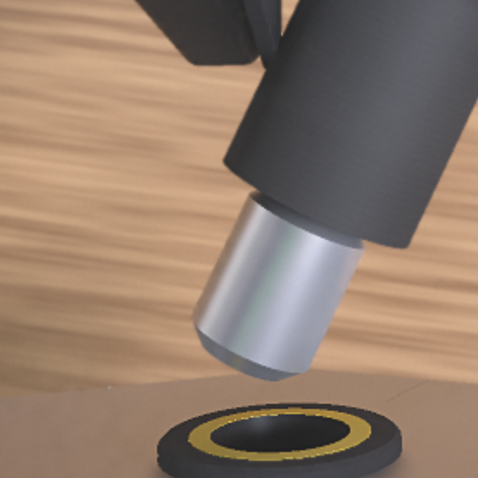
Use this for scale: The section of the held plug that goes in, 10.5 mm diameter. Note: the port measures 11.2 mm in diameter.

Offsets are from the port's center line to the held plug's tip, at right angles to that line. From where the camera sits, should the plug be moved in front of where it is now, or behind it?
in front
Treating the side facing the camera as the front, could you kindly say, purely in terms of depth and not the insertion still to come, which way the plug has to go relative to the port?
Toward the front
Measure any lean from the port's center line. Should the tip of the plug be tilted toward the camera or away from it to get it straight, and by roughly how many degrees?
Toward the camera, 4.0°
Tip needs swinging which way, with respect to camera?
Toward the camera.
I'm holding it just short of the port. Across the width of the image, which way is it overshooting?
To the left.
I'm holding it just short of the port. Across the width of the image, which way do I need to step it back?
To the right.
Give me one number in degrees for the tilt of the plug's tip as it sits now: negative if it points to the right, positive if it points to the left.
+25.9°
